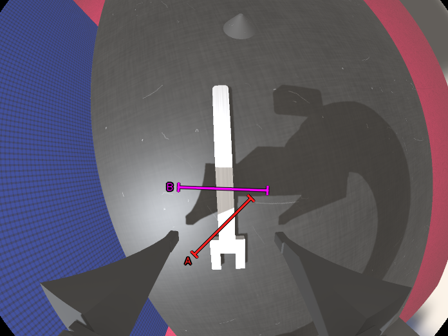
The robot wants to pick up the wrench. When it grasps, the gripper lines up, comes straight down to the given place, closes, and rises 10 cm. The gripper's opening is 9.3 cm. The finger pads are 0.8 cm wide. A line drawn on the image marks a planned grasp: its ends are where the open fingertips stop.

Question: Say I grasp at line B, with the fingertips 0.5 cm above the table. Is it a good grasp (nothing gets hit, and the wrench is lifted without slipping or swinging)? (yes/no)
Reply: yes
